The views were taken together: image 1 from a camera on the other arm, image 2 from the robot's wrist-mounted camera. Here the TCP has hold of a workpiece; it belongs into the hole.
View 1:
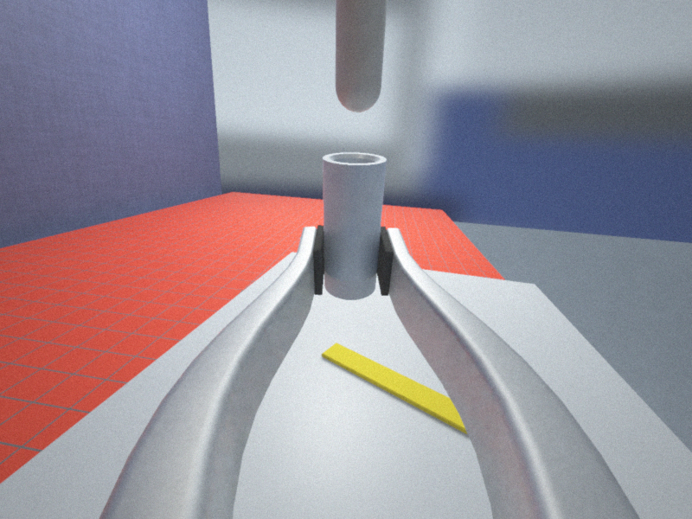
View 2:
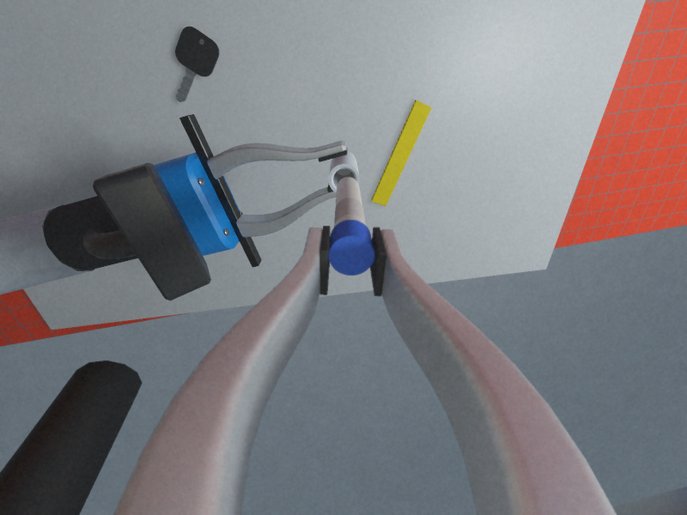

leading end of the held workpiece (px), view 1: (357, 112)
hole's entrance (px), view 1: (354, 158)
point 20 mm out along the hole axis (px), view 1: (357, 70)
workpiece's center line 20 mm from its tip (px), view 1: (361, 12)
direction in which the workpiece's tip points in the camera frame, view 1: [-0.02, 0.87, 0.49]
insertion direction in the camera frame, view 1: [-0.02, 0.87, 0.49]
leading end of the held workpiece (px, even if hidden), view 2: (347, 185)
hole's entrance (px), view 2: (344, 180)
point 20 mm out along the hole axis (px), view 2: (344, 191)
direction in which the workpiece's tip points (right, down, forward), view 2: [0.00, -0.49, 0.87]
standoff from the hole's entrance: 11.1 mm
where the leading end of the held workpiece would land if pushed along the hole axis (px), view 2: (347, 179)
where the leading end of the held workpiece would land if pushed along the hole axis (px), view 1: (355, 156)
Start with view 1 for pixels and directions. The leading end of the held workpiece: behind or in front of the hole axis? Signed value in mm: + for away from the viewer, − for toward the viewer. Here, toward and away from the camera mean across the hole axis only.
+1.8
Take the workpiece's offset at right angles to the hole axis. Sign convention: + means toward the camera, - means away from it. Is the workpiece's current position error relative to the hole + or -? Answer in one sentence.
The error is -.
